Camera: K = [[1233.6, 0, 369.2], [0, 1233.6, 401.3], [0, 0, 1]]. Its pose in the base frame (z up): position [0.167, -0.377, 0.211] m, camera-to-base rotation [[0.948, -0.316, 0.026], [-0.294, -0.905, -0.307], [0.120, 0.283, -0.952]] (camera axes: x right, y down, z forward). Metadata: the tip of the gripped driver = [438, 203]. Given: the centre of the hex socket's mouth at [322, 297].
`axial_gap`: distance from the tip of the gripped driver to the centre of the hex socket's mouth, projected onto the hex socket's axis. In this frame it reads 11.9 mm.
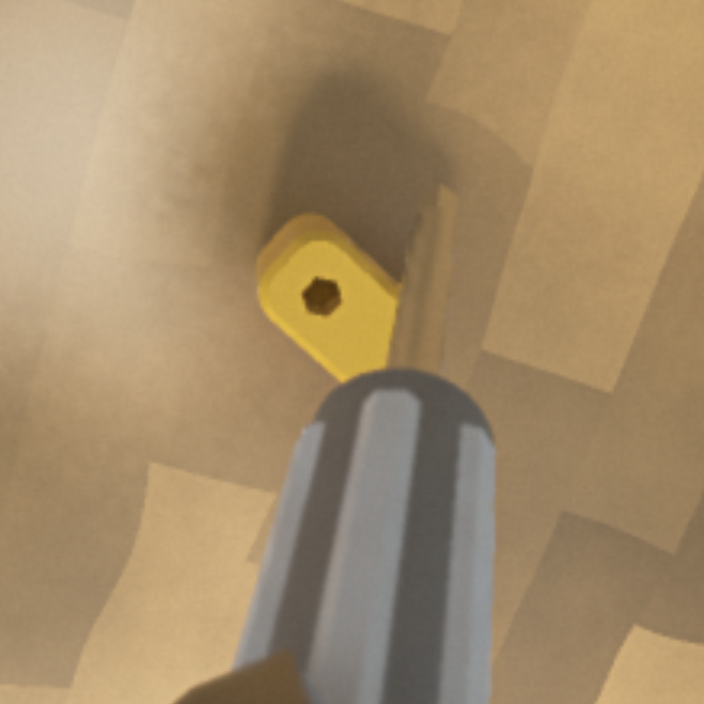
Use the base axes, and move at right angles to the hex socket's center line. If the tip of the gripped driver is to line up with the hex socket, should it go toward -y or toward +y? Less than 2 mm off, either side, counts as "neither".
-y
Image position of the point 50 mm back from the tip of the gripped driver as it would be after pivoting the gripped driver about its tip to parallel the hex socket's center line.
[503, 252]
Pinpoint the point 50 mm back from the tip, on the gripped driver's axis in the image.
[416, 345]
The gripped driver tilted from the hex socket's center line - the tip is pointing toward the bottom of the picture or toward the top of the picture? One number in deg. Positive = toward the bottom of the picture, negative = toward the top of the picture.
-15
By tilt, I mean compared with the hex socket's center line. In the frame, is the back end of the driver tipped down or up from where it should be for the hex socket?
down
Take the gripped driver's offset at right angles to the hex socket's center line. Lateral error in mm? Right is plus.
19.2 mm
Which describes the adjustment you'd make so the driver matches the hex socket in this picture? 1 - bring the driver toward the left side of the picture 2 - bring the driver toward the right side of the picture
1
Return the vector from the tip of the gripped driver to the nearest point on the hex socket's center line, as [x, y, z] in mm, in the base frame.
[-23.8, -11.9, 0.0]
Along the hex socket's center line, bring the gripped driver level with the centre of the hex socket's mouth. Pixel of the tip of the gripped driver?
[427, 194]
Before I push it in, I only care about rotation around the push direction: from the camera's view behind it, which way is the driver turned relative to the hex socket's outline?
Clockwise
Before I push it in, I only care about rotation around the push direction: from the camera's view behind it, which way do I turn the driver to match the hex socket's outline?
Counterclockwise
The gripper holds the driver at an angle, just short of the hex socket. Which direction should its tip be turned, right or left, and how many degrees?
Left, 13 degrees
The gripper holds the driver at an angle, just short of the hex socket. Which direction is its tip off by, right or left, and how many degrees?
Right, 13 degrees
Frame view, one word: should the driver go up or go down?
down
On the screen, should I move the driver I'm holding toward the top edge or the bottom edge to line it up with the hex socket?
bottom
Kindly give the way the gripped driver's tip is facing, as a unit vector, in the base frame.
[0.29, 0.19, -0.94]
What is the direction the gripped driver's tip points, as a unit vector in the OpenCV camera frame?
[0.11, -0.53, 0.84]
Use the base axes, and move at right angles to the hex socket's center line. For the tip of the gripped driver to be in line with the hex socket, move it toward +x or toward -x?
-x
